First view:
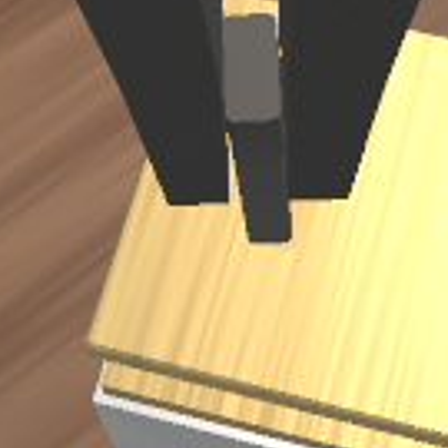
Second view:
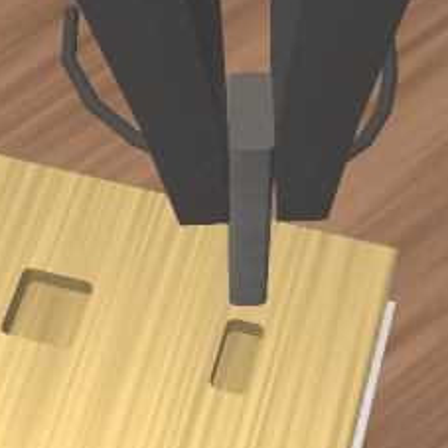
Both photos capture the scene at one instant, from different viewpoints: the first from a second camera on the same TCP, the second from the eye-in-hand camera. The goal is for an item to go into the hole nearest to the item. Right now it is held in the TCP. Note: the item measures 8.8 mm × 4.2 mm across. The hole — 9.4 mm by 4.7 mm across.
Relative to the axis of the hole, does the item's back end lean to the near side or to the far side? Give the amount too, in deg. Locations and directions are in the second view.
Far side, 3°
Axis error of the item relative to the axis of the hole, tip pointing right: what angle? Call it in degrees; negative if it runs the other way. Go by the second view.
-1
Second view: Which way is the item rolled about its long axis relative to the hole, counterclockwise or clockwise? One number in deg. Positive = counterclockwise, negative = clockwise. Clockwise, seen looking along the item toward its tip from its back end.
17
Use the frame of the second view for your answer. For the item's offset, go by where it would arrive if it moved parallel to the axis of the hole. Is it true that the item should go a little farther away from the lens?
No
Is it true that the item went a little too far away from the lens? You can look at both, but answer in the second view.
Yes
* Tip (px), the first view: (268, 198)
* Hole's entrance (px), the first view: (283, 206)
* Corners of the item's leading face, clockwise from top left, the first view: (244, 155), (288, 153), (292, 242), (247, 244)
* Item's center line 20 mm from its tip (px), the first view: (257, 118)
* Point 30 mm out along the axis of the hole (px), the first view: (278, 72)
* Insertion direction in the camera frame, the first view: [0.05, 0.39, 0.92]
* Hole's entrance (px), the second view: (237, 356)
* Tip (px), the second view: (247, 270)
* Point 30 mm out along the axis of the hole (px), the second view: (232, 241)
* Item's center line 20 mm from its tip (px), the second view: (249, 172)
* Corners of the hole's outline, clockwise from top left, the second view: (228, 316), (266, 325), (245, 396), (207, 386)
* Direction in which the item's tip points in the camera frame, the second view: [0.00, 0.53, 0.85]
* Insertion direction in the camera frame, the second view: [0.02, 0.48, 0.88]
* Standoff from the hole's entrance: 13.5 mm
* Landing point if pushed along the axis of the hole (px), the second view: (247, 319)
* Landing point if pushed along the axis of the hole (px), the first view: (271, 249)
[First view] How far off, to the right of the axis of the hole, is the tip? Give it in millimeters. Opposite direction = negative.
-1.5
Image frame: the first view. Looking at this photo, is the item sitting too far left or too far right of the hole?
It's sitting too far left.
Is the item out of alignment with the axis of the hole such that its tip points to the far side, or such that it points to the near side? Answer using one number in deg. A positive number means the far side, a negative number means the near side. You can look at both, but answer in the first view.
3
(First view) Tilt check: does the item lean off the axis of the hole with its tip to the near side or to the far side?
Far side
